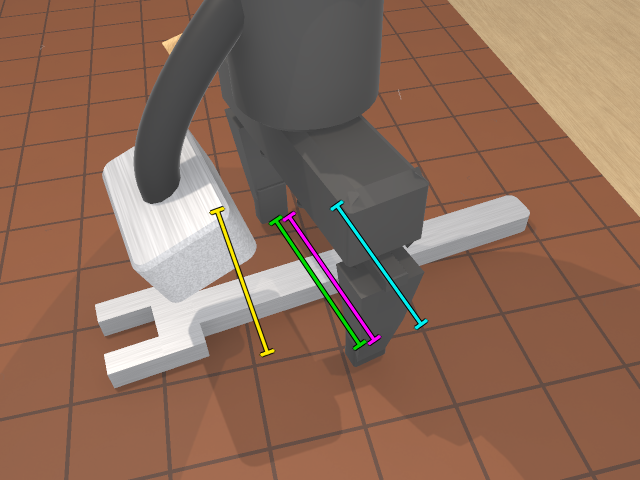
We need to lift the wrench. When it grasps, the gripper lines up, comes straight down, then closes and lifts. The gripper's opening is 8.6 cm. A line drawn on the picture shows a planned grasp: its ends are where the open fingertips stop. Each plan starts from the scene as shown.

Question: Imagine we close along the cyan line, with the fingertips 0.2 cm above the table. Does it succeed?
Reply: Yes

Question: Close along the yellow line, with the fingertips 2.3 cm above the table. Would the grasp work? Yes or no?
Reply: No
